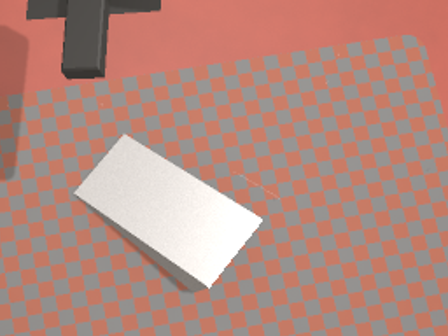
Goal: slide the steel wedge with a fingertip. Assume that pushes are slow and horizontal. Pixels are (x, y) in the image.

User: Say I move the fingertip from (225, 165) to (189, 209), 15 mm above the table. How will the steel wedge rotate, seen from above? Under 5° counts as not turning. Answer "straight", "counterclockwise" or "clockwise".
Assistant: straight

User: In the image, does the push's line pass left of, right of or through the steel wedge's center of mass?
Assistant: Through it
